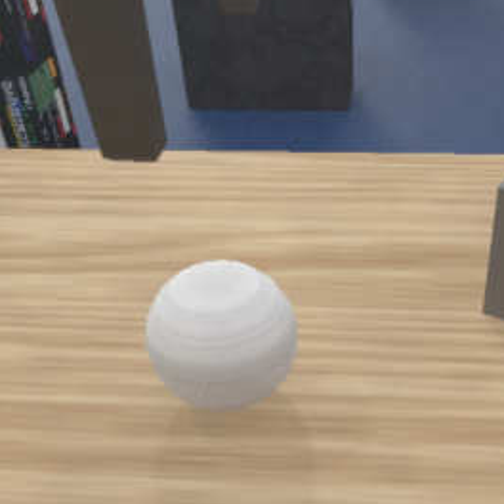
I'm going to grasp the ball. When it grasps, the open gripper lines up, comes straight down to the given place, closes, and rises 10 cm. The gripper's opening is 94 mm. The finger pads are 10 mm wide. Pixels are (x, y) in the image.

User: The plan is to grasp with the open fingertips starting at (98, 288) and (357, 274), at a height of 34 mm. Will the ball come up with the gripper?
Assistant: No
